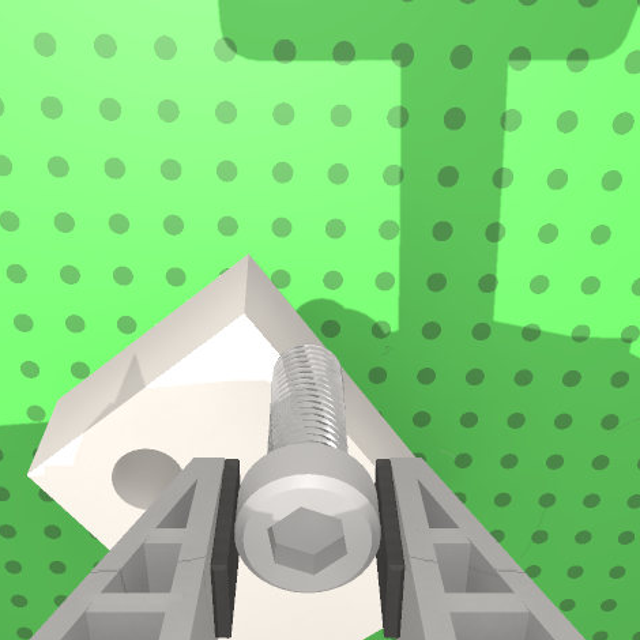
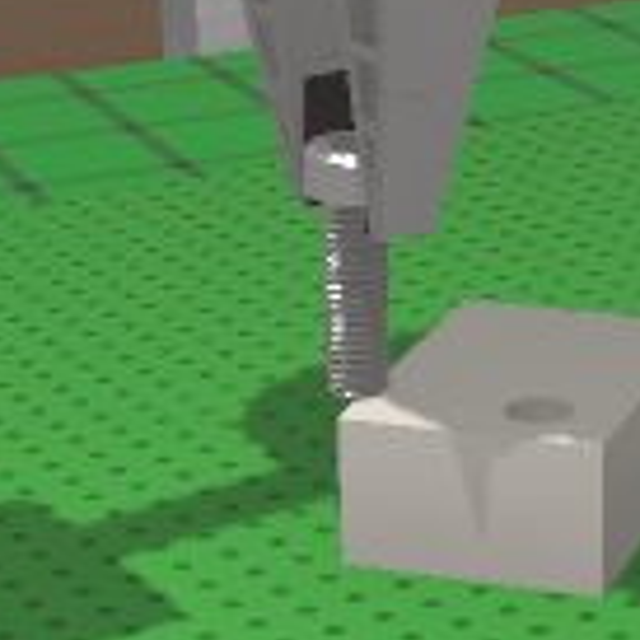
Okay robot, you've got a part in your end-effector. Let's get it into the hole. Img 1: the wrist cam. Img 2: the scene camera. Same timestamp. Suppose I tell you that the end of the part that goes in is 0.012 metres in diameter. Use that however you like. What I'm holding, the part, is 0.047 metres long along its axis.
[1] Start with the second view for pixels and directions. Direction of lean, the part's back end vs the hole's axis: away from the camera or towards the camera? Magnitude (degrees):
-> 1° towards
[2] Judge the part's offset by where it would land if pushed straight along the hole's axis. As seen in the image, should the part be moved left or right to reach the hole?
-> Right
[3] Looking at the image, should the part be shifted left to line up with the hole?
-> No
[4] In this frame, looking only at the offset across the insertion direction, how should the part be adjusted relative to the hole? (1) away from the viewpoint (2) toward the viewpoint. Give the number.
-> 2
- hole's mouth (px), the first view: (148, 480)
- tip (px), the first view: (307, 374)
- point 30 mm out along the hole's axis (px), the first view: (126, 585)
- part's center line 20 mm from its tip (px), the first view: (307, 434)
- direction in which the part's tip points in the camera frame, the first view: [0.00, -0.55, 0.84]
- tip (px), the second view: (358, 388)
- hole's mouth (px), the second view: (538, 410)
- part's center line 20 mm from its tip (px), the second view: (357, 286)
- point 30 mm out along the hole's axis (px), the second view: (536, 251)
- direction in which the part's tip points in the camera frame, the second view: [0.01, 0.94, 0.34]
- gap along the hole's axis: 0 mm
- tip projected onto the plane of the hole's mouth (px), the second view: (358, 389)
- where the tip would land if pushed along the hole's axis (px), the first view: (307, 373)
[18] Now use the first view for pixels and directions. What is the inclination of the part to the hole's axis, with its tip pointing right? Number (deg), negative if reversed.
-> +1
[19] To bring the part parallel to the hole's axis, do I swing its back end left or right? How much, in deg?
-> 1° right
